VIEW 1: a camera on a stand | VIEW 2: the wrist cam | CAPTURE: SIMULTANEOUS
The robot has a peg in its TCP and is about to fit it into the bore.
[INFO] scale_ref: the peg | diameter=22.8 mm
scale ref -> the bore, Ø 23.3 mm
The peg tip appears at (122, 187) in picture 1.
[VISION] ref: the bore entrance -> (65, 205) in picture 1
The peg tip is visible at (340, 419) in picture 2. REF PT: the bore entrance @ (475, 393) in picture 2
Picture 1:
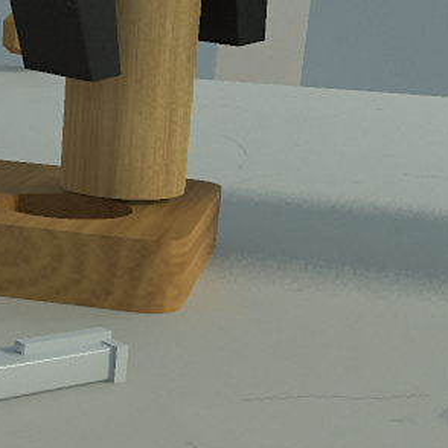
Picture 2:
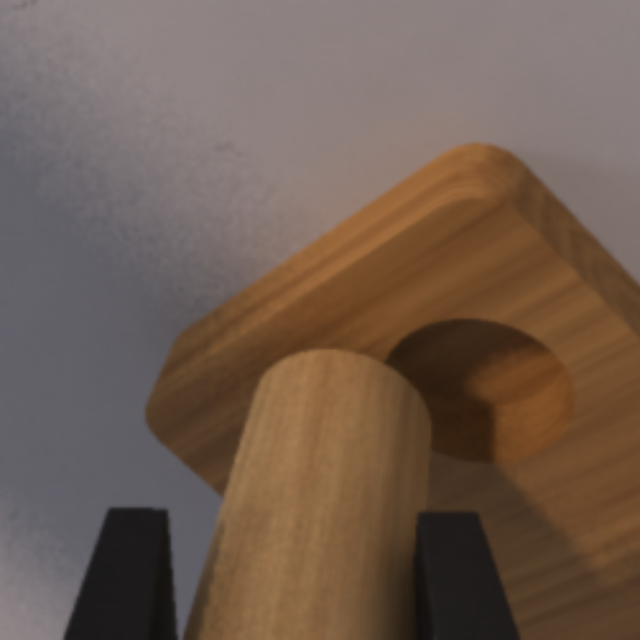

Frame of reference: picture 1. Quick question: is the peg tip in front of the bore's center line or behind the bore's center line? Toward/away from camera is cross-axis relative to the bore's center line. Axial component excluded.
behind
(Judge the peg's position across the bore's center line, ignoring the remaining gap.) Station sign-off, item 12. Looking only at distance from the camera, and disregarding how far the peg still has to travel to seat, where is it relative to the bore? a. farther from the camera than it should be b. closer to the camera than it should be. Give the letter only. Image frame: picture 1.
a
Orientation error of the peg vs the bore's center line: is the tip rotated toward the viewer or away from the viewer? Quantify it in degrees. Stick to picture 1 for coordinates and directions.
away, 1°
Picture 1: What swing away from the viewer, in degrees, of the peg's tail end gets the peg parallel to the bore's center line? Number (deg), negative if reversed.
1
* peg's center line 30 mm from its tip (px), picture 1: (134, 15)
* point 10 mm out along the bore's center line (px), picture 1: (69, 147)
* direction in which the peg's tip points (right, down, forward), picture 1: [-0.05, 0.94, 0.35]
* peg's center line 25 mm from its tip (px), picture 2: (307, 605)
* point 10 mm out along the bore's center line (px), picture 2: (473, 460)
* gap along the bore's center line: 1 mm
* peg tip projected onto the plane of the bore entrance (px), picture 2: (342, 410)
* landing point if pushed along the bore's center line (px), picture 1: (121, 195)
